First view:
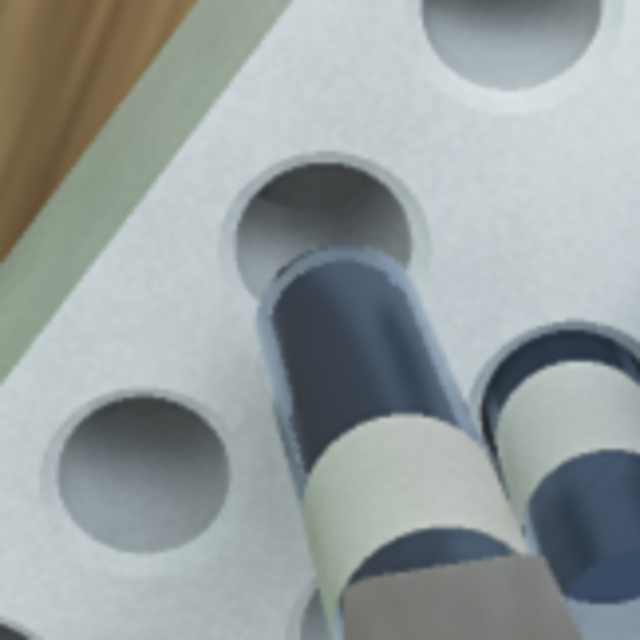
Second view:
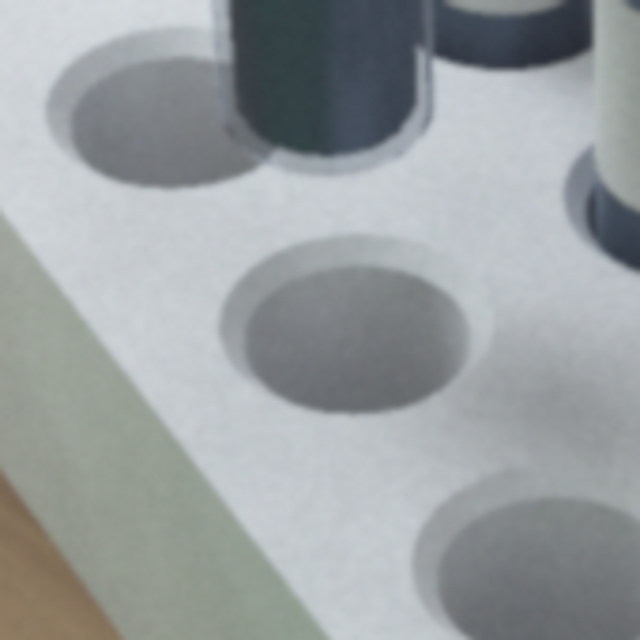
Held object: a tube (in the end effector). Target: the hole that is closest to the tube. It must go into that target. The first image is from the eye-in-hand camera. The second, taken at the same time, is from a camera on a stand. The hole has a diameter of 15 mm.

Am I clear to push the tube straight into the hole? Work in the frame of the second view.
Not yet. Swing the tube's tail end 3.4° nearer to the camera, pivoting on its leading end. Shift the tube 1 mm to the right. Then push it straight in.
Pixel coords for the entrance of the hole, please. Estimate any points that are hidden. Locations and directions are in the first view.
[324, 252]
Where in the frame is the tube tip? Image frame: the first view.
[338, 320]
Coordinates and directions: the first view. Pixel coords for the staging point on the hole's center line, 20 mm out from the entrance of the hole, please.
[342, 354]
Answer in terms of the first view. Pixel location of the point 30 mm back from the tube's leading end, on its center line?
[397, 494]
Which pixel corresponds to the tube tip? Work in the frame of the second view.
[327, 120]
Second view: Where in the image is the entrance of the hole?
[356, 322]
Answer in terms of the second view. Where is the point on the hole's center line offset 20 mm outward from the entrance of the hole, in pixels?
[341, 75]
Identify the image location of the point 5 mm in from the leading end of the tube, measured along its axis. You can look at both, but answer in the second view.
[324, 52]
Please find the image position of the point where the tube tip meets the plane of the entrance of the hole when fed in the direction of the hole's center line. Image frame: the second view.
[340, 318]
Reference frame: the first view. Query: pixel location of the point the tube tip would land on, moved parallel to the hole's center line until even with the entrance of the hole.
[324, 240]
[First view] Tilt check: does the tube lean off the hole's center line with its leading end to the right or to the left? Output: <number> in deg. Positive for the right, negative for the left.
-3.4
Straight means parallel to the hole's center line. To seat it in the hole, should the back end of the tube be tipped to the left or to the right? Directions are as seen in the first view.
left
